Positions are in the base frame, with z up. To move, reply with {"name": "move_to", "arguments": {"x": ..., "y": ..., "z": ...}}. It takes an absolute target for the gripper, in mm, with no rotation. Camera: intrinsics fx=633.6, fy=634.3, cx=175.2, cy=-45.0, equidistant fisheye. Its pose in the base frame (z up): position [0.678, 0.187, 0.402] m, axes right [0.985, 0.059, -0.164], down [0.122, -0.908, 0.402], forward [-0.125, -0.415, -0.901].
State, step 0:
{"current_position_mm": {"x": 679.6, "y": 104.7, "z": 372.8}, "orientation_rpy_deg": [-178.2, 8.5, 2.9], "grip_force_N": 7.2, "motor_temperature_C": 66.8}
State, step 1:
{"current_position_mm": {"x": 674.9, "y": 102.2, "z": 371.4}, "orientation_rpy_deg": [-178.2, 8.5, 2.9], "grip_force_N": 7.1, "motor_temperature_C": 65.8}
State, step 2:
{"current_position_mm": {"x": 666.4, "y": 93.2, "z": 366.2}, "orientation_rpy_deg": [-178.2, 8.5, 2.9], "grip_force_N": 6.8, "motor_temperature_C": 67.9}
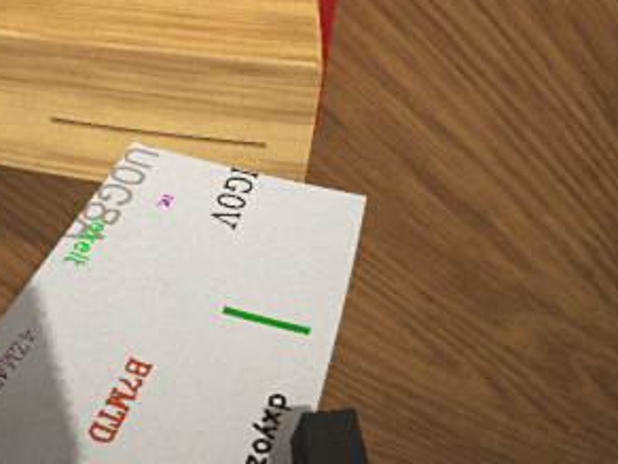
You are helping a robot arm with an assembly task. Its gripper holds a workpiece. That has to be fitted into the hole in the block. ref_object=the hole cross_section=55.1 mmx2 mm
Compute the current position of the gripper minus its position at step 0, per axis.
{"x": -13.2, "y": -11.5, "z": -6.6}
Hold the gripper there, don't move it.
{"name": "move_to", "arguments": {"x": 666.4, "y": 93.2, "z": 366.2}}
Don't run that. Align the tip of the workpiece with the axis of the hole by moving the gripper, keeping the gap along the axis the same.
{"name": "move_to", "arguments": {"x": 643.1, "y": 86.3, "z": 366.2}}
